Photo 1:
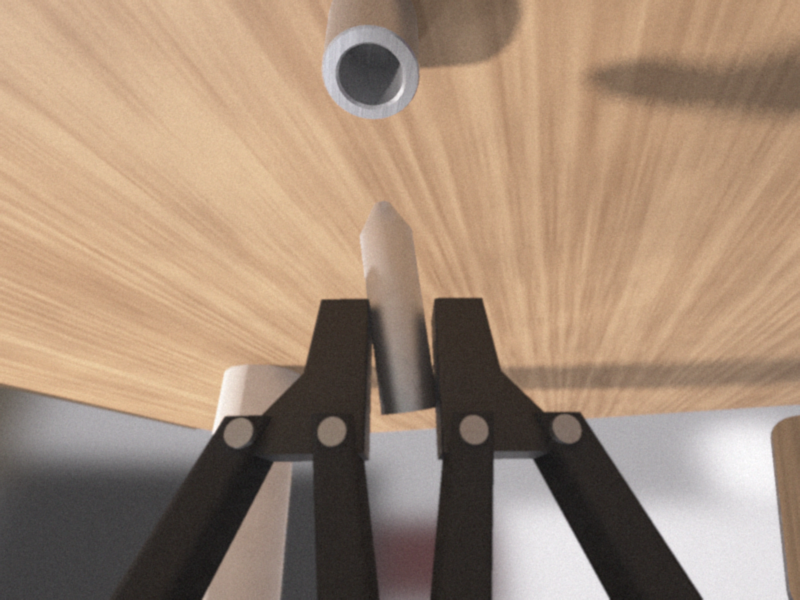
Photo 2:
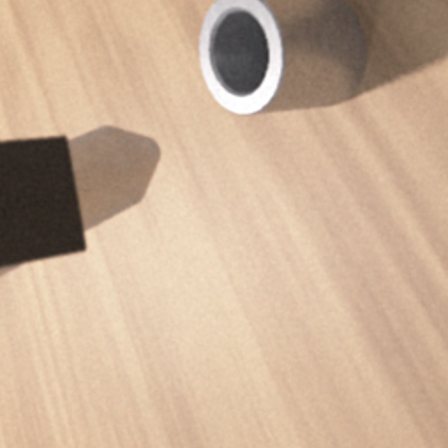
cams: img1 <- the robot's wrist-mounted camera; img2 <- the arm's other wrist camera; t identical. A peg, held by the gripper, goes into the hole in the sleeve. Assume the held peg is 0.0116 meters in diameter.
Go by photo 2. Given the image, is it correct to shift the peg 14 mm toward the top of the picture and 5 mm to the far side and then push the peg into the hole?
No. Swing the peg's tail end 12° toward the top of the picture and 10° to the far side, pivoting on its tip. Then make that move, and slide it straight in.
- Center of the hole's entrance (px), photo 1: (371, 78)
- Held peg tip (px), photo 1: (382, 205)
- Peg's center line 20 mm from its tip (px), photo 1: (393, 290)
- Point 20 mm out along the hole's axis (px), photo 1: (368, 143)
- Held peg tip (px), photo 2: (150, 149)
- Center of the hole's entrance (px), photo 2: (237, 52)
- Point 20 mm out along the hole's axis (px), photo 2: (139, 56)
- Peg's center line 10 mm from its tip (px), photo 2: (101, 173)
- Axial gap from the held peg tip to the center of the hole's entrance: 23 mm
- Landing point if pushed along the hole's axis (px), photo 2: (269, 135)
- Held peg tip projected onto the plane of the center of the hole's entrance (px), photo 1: (383, 134)
